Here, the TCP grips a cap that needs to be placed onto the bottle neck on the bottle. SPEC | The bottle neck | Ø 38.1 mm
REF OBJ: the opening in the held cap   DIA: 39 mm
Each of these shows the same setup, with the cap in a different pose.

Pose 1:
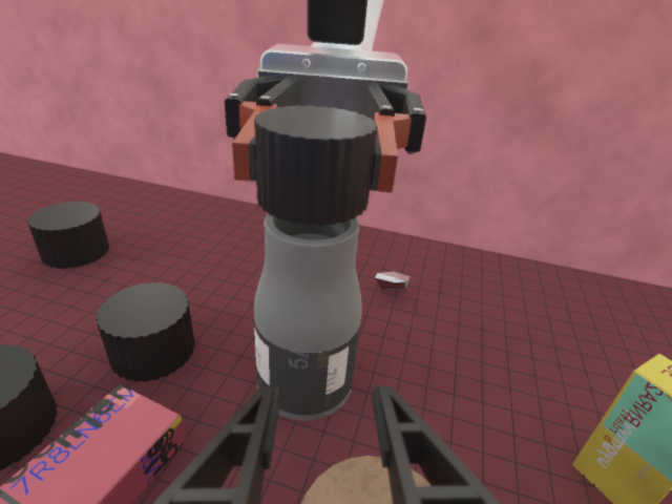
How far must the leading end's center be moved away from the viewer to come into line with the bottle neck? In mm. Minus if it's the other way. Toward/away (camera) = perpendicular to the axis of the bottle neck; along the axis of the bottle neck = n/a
0.0

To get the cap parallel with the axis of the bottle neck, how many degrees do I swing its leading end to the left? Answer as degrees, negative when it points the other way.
0

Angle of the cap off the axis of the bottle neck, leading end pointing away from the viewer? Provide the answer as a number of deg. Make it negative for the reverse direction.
0

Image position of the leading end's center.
(313, 199)

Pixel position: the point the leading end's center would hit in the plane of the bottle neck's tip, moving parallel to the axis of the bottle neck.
(312, 220)

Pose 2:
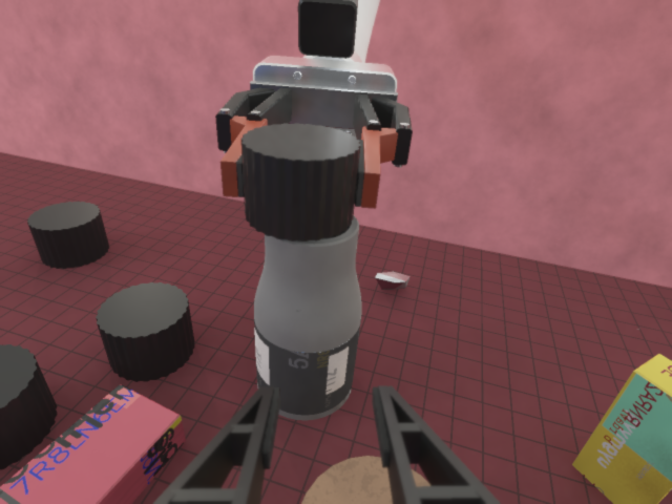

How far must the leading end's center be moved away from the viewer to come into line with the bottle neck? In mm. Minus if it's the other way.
-1.6

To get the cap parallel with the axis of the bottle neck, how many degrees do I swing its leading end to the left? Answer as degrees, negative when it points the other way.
0

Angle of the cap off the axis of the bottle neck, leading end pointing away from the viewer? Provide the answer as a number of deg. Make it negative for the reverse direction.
0

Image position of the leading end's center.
(299, 214)

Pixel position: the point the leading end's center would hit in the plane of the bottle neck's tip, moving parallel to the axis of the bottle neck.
(299, 217)
